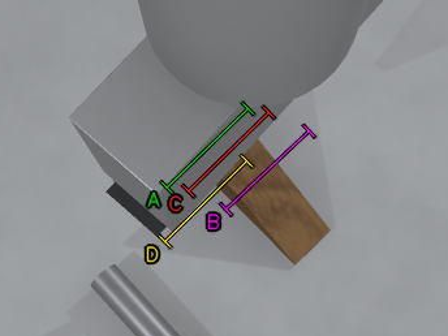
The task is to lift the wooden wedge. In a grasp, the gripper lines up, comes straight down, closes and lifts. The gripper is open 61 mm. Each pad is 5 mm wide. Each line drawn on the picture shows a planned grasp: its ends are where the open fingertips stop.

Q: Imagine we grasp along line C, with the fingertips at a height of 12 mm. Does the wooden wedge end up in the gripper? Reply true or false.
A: true
